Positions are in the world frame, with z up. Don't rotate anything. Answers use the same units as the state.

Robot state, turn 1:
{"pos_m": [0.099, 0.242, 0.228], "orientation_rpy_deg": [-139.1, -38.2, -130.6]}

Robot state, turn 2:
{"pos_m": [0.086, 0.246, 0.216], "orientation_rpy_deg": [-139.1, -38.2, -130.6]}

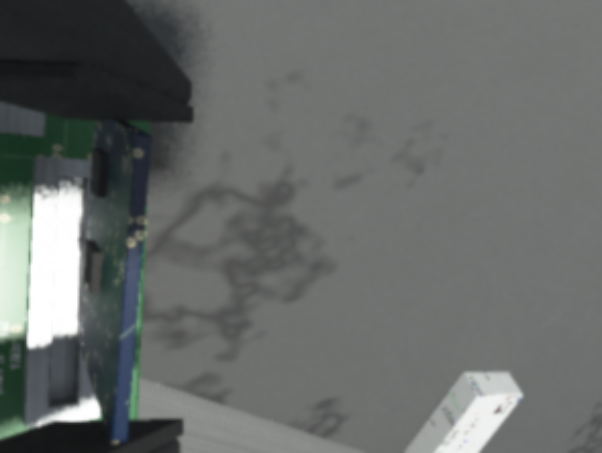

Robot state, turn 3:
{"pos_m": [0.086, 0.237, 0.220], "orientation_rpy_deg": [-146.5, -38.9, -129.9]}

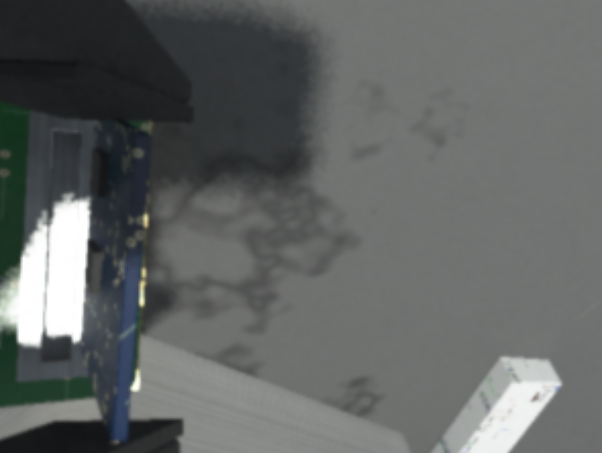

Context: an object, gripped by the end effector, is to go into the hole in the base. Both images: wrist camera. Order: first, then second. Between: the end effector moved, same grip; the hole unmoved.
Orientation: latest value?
[-146.5, -38.9, -129.9]

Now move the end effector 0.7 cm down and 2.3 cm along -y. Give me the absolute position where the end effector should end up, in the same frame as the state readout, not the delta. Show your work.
Now at [0.086, 0.237, 0.220]
Move by [0.000, -0.023, -0.007]
x: 0.086 + 0.000 = 0.086
y: 0.237 - 0.023 = 0.214
z: 0.220 - 0.007 = 0.213
Answer: [0.086, 0.214, 0.213]

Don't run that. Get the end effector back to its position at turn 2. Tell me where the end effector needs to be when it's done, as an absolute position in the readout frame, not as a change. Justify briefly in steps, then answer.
Now at [0.086, 0.237, 0.220]
Move by [0.000, 0.009, -0.004]
x: 0.086 + 0.000 = 0.086
y: 0.237 + 0.009 = 0.246
z: 0.220 - 0.004 = 0.216
Answer: [0.086, 0.246, 0.216]
